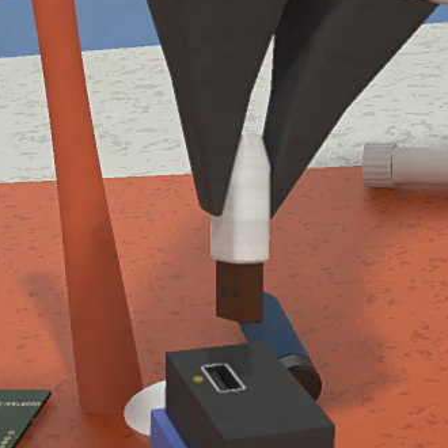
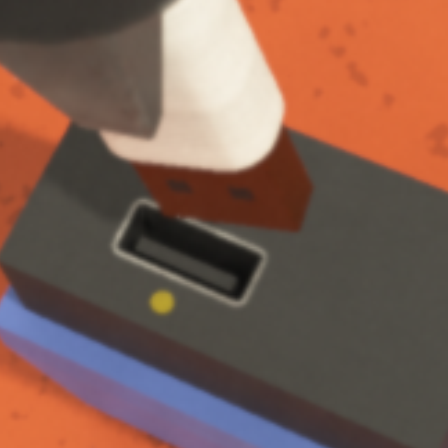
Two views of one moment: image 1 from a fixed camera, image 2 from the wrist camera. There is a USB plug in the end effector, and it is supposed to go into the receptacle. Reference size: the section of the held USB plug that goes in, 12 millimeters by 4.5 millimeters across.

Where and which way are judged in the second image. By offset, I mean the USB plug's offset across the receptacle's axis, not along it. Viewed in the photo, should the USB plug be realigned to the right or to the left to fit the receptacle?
Left
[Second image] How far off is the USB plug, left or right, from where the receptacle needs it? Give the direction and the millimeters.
5.1 mm right
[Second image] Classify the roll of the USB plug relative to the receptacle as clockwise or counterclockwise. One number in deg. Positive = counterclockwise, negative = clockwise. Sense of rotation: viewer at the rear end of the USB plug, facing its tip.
11
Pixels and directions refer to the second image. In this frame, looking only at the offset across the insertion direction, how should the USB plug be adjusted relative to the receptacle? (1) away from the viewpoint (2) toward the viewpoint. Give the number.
1
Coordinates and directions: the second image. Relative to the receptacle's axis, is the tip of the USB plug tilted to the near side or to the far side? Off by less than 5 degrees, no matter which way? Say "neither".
near side
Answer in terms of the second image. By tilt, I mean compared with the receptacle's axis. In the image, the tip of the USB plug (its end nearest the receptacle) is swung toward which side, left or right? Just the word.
right
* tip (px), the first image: [239, 319]
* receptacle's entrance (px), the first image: [222, 377]
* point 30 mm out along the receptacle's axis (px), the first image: [226, 241]
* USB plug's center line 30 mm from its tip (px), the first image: [240, 169]
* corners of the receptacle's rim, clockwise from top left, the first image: [202, 366], [225, 364], [243, 388], [220, 391]
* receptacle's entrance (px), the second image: [189, 251]
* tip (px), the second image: [238, 201]
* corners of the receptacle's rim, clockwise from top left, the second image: [139, 201], [264, 254], [240, 304], [114, 248]
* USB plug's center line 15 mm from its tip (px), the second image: [183, 101]
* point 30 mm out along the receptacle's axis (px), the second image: [146, 115]
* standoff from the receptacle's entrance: 15.2 mm
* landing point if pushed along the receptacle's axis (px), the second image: [252, 264]
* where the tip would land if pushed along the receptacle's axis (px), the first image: [237, 388]
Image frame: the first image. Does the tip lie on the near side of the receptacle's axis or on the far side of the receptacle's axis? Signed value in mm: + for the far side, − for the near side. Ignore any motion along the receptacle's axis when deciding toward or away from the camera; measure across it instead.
-4.9
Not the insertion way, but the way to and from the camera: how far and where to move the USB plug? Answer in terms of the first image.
4.9 mm farther from the camera
